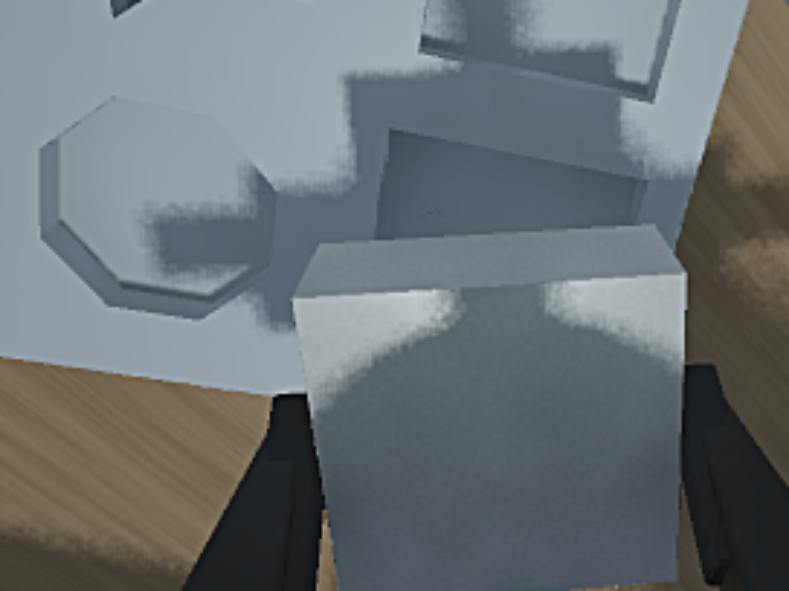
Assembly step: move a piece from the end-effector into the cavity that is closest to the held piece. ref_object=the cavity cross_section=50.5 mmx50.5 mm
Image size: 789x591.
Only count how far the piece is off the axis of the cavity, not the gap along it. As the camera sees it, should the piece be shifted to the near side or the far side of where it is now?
the near side
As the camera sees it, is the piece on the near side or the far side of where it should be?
the far side
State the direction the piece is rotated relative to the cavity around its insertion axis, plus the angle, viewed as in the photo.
counterclockwise, 14.5°
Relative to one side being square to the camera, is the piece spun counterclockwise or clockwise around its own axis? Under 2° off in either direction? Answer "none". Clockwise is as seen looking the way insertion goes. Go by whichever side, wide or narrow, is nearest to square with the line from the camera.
none
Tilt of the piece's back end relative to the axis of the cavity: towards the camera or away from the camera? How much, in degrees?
2.1° towards
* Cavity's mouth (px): x=496, y=274
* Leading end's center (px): x=498, y=381
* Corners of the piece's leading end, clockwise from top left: x=319, y=243, x=654, y=224, x=650, y=497, x=359, y=522
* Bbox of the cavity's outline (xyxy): [353, 128, 648, 398]
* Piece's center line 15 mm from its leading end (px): x=501, y=431
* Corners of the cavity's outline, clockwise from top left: x=389, y=128, x=648, y=180, x=587, y=398, x=353, y=362
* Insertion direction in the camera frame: [-0.08, -0.40, 0.91]
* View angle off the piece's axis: 28.4°
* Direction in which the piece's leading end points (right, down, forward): [-0.09, -0.37, 0.93]
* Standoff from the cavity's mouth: 40.3 mm
